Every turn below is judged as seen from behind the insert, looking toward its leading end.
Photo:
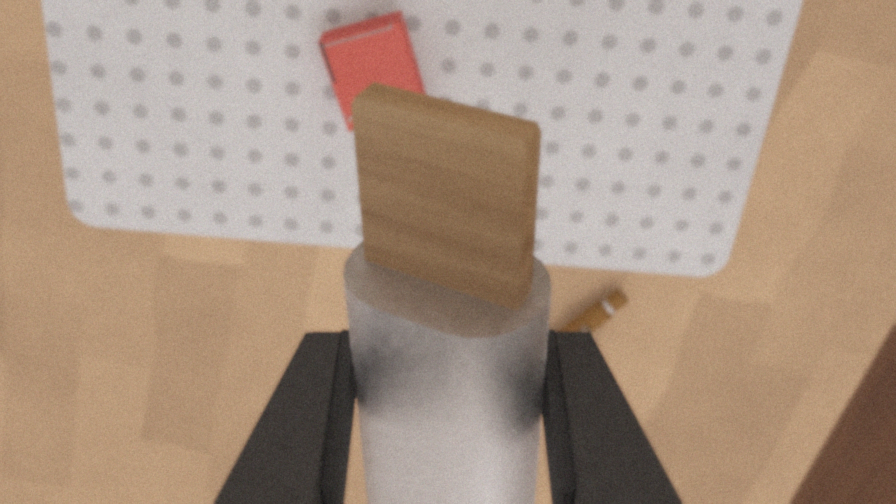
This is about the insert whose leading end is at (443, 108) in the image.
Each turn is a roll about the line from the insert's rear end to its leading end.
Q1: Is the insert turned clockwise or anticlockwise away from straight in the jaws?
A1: Anticlockwise
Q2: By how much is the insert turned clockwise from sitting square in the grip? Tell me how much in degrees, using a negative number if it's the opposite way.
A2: -28
